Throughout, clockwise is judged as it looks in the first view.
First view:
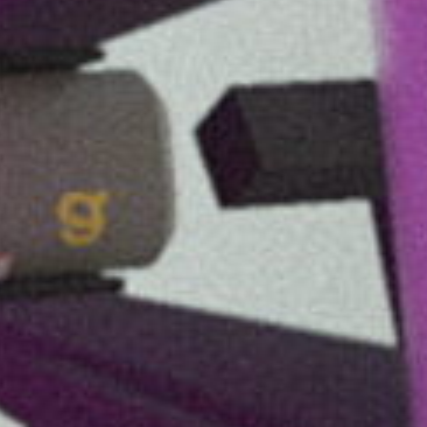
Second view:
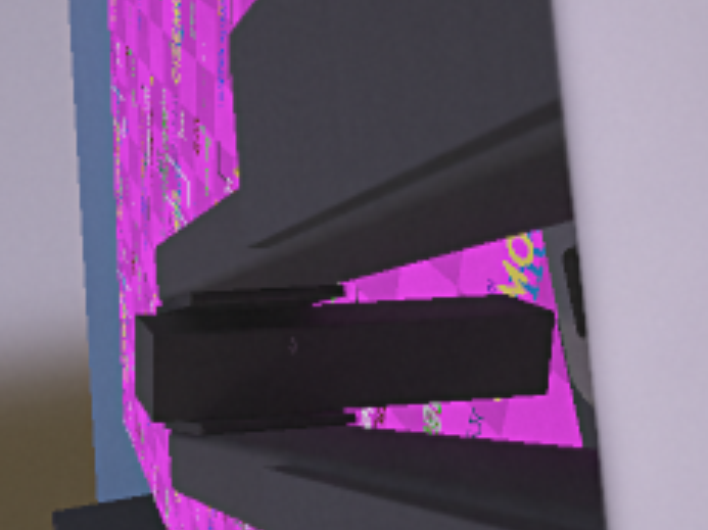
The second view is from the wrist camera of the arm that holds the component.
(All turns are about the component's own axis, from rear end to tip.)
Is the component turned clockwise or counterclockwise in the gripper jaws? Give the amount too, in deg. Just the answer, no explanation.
17.8° counterclockwise

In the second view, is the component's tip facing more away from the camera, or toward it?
away

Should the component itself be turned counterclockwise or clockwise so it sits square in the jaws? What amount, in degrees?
17.8° clockwise
